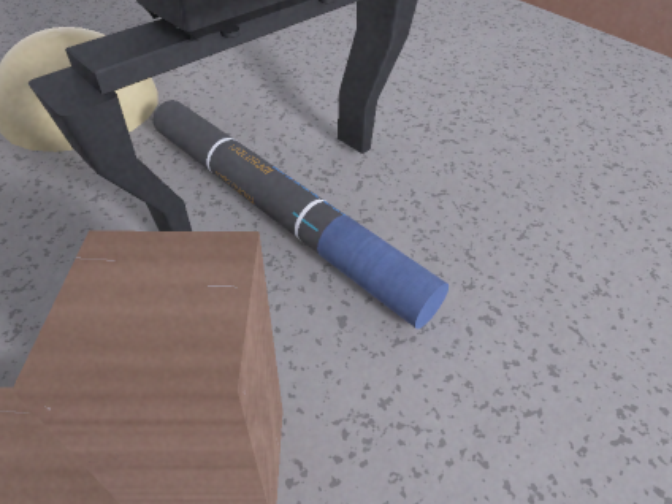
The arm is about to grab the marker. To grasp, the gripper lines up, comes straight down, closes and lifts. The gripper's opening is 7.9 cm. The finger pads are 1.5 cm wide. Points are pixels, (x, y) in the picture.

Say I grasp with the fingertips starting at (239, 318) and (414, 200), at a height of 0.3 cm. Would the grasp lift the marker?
Yes.
